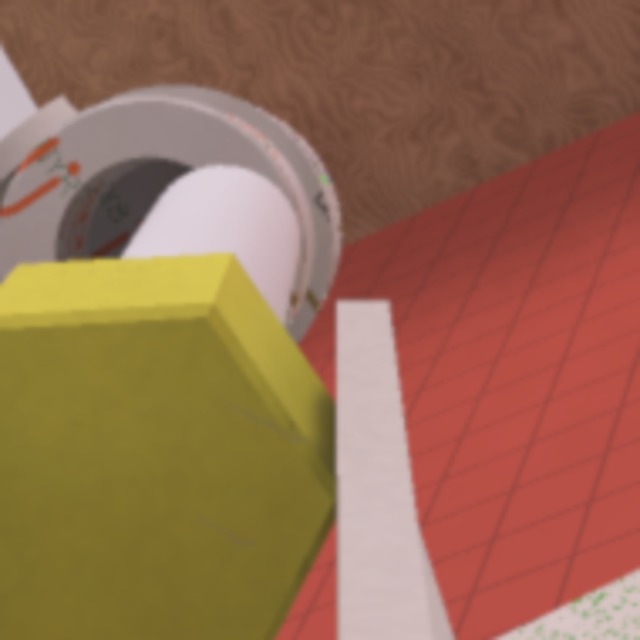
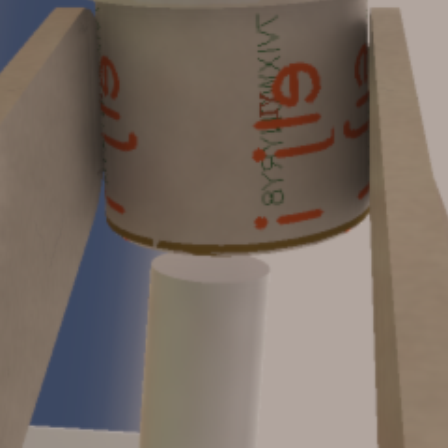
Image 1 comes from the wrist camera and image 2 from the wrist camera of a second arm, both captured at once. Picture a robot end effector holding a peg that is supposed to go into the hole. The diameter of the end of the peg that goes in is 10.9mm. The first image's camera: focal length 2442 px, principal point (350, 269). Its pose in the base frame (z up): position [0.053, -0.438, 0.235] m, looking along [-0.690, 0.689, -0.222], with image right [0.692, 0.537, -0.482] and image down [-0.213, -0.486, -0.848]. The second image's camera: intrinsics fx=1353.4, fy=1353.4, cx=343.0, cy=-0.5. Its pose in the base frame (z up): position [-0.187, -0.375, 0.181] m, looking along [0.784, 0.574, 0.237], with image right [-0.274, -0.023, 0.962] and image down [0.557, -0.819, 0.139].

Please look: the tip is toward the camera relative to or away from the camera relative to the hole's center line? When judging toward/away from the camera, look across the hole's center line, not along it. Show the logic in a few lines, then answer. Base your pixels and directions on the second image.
Tip at (210, 265), hole at (239, 212)
Gap along the axis ≈ 6.7 mm
Pushed straight in, it lands at (208, 195)
Its miss has a component of 18.2 px away from the camera
Scale that way ≈ 3.42 px/mm
Offset = 18.2 / 3.42 = 5.3 mm
Answer: away
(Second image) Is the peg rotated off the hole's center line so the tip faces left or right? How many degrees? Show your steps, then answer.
Tip at (210, 265)
10 mm back along its center line: (203, 372)
If it were straight, that would be at (215, 368)
The difference has a component of 11.6 px left
At about 10.86 px/mm, that's 11.6 / 10.86 = 1.1 mm
Its tail end leans asin(1.1 / 10) = 6° that way, so its tip points right
Answer: right, 6 deg
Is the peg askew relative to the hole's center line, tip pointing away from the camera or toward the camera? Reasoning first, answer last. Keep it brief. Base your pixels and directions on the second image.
Tip at (210, 265)
10 mm back along its center line: (203, 372)
If it were straight, that would be at (215, 368)
The difference has a component of 3.5 px toward the camera
At about 4.59 px/mm, that's 3.5 / 4.59 = 0.8 mm
Its tail end leans asin(0.8 / 10) = 5° that way, so its tip points away from the camera
Answer: away
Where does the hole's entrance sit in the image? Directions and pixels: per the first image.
(149, 251)
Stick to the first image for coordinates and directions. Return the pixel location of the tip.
(223, 242)
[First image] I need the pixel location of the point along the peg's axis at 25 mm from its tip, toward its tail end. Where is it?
(196, 307)
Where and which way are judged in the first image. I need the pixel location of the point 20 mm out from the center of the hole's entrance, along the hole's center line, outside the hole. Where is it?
(119, 261)
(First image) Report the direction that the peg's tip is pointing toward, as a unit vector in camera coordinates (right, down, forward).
[0.02, -0.17, 0.99]
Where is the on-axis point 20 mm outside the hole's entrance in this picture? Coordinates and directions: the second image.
(247, 426)
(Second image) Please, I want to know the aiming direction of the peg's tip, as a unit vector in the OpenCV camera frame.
[0.08, -0.99, -0.07]
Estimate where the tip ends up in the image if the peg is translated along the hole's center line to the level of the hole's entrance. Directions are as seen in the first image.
(230, 239)
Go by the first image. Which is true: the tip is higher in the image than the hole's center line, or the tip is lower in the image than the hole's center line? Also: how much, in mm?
higher, 0.9 mm
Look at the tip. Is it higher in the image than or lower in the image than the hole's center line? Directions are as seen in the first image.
higher
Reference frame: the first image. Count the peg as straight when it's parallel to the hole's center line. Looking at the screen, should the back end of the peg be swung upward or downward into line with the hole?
upward
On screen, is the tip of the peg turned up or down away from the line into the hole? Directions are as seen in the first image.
up
